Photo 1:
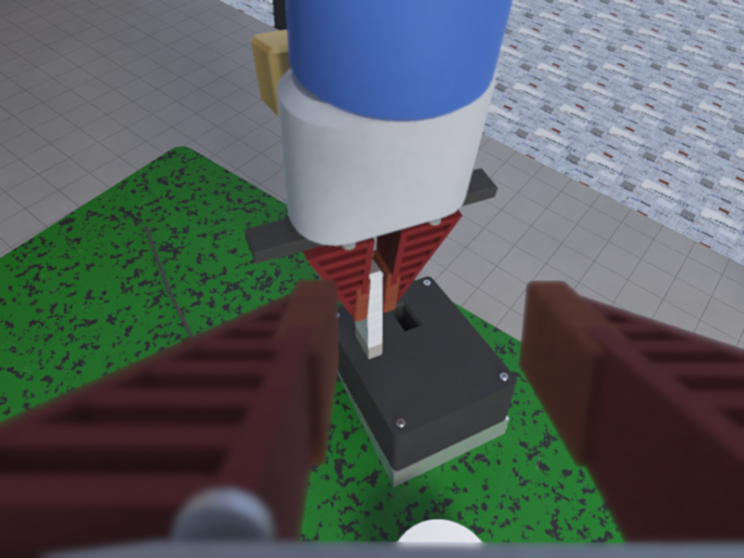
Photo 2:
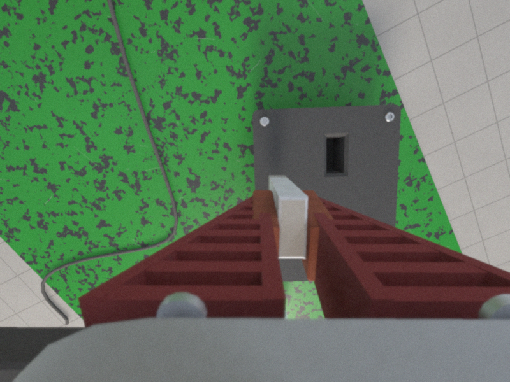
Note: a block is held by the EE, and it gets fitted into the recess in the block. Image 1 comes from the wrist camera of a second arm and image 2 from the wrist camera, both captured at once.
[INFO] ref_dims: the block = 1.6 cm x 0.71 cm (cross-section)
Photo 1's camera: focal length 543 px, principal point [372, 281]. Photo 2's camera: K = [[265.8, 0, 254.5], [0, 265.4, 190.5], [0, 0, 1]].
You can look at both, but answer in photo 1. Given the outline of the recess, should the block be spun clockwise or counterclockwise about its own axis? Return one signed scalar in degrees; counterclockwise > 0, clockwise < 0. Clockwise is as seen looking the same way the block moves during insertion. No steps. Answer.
2

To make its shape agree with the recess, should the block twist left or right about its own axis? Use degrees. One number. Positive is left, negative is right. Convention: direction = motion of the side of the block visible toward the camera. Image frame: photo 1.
-2

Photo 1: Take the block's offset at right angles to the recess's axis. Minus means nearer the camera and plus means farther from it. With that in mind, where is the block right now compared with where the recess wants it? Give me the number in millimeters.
-27.7 mm

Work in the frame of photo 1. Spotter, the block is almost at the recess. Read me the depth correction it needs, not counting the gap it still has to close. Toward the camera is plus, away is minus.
-27.7 mm
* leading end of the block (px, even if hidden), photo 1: [368, 346]
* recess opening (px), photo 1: [404, 316]
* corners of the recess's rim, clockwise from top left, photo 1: [389, 308], [403, 303], [419, 324], [405, 329]
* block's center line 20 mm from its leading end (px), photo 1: [368, 319]
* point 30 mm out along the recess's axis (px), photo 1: [406, 276]
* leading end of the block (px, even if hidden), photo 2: [276, 192]
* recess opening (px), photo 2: [336, 155]
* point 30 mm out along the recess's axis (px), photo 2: [360, 156]
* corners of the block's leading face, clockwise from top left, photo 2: [270, 176], [282, 176], [282, 208], [269, 208]
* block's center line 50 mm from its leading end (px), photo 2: [289, 222]
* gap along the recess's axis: 7.7 mm
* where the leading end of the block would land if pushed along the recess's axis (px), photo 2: [275, 190]
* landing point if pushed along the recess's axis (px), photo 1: [369, 355]

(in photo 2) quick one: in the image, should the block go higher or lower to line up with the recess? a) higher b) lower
a

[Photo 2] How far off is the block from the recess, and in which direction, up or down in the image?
16.8 mm down
